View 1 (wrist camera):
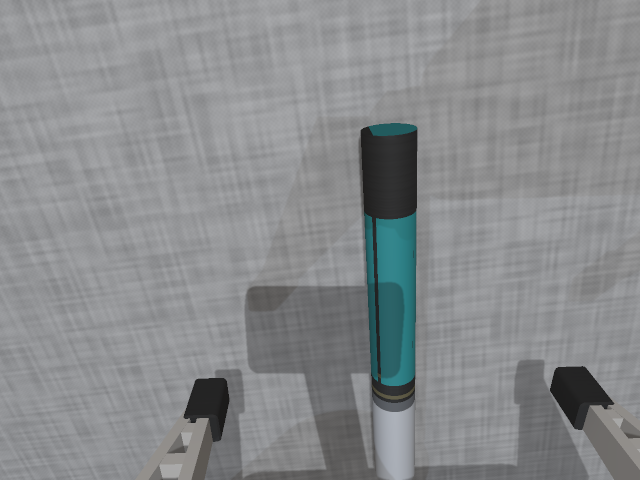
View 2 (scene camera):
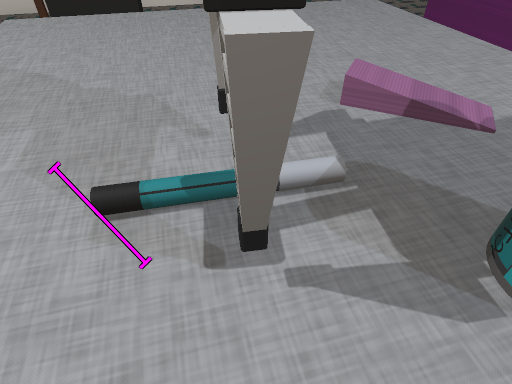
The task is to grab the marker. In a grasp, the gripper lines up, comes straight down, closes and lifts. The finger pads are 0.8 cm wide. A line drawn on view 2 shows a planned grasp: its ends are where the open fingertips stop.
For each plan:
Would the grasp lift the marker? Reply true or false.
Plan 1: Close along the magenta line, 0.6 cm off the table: false
